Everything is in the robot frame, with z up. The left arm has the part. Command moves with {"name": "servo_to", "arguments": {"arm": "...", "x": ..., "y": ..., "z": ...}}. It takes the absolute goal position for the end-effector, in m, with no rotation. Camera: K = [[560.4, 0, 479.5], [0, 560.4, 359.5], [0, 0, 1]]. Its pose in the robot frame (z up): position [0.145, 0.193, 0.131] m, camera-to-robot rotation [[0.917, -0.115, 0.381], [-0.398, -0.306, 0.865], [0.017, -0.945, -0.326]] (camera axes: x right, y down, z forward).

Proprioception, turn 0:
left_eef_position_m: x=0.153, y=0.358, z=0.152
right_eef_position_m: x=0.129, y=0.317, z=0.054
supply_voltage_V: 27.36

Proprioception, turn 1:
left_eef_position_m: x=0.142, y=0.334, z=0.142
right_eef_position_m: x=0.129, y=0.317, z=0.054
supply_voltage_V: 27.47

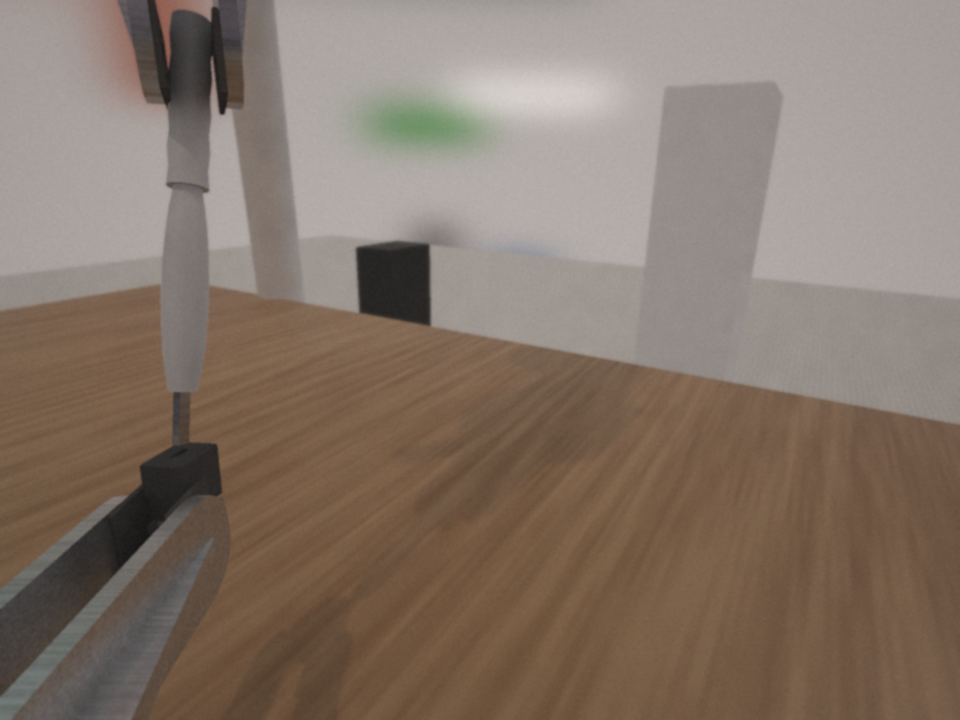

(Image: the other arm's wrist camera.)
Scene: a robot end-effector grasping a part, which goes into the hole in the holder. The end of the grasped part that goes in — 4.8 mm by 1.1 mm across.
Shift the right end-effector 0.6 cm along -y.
{"name": "servo_to", "arguments": {"arm": "right", "x": 0.129, "y": 0.311, "z": 0.054}}

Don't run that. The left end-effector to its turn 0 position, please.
{"name": "servo_to", "arguments": {"arm": "left", "x": 0.153, "y": 0.358, "z": 0.152}}
